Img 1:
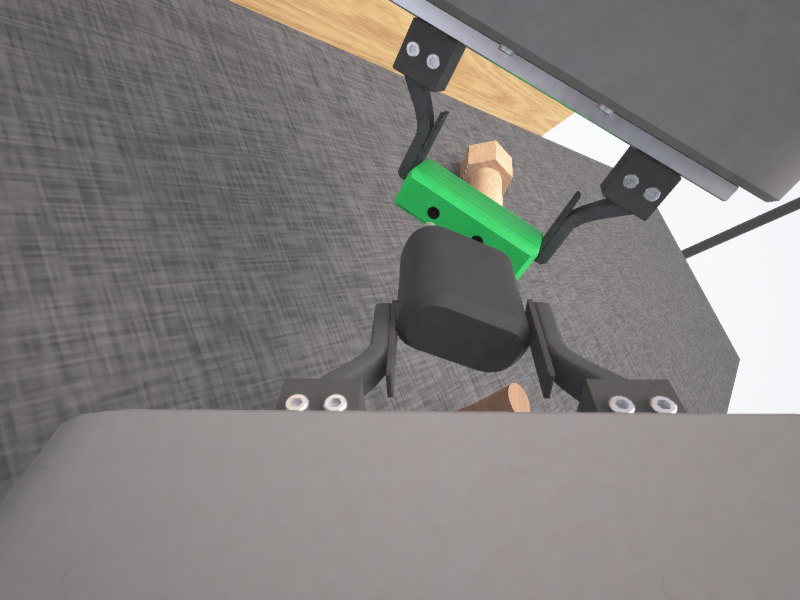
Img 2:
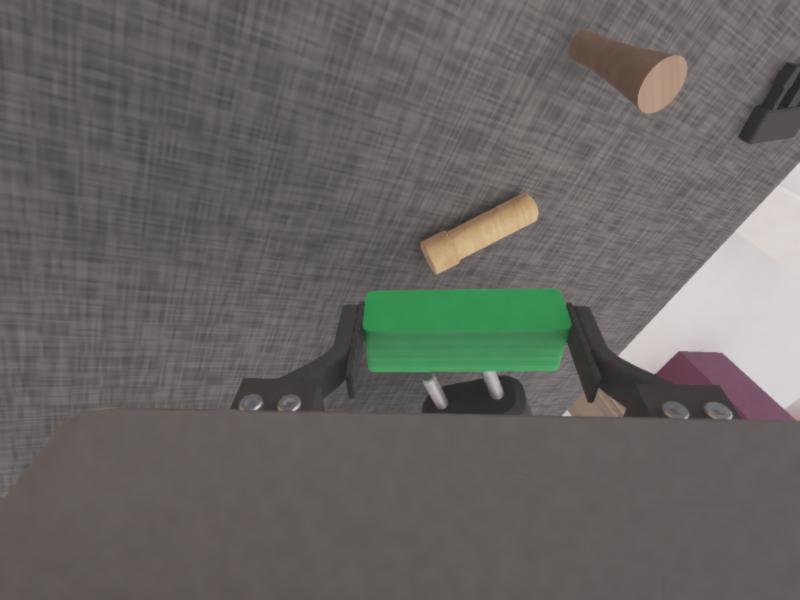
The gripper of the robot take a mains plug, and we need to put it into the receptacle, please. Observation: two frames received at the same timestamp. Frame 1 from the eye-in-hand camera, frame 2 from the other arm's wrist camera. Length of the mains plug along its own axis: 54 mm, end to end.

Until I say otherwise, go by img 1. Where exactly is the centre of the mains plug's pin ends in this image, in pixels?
(453, 236)

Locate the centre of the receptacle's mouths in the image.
(455, 227)

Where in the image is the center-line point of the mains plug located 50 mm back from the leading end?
(463, 329)

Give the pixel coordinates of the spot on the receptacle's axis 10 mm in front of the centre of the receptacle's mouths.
(447, 237)

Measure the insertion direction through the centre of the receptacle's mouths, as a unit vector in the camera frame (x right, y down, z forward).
[0.36, -0.49, 0.80]

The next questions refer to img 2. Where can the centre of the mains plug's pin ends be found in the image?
(456, 371)

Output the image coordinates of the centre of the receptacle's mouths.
(451, 352)

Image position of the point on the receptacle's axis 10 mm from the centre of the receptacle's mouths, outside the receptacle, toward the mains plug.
(450, 373)

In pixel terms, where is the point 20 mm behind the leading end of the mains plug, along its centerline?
(473, 407)

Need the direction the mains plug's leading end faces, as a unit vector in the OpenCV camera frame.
[-0.37, -0.71, -0.60]

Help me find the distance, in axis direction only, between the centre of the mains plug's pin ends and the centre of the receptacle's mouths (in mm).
8.2 mm

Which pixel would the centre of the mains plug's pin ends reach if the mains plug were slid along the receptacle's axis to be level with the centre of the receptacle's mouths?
(457, 354)

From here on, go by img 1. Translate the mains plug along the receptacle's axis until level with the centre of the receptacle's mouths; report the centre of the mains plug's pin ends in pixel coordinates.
(459, 228)

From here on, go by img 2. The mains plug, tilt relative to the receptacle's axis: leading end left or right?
left

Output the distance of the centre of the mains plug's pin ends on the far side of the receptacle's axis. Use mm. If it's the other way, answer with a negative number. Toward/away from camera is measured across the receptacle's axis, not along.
-0.5

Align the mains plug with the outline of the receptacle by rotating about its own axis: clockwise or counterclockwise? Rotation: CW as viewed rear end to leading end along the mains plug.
clockwise

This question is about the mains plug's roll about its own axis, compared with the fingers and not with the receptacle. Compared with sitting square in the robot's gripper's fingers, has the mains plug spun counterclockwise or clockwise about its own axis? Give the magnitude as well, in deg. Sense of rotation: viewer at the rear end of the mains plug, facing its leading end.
clockwise, 26 degrees

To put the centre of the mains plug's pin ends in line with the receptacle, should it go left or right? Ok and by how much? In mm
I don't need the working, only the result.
left, 1.8 mm

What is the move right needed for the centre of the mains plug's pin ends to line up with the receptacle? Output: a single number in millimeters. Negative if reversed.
-1.8

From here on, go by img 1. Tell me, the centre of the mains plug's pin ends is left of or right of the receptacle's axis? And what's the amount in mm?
right, 1.9 mm

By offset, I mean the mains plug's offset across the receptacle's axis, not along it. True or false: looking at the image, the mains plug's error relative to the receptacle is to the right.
True
